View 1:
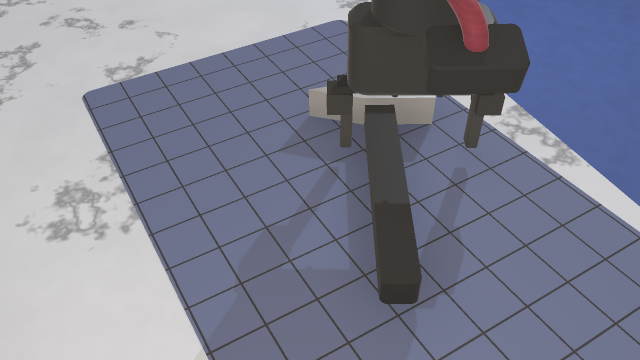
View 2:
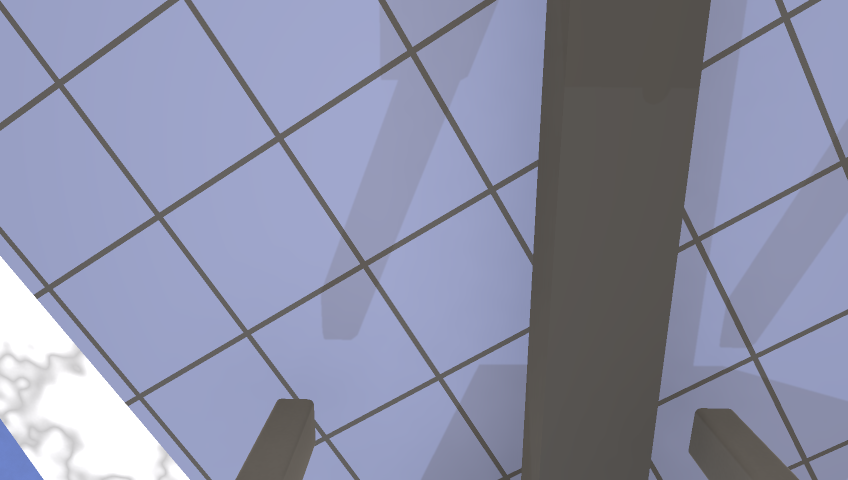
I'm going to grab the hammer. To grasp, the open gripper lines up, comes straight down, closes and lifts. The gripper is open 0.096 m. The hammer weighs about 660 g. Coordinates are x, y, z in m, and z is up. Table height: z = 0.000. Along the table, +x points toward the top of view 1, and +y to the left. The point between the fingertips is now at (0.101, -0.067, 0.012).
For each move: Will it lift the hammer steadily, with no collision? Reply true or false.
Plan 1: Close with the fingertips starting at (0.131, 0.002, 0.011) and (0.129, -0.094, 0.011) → true
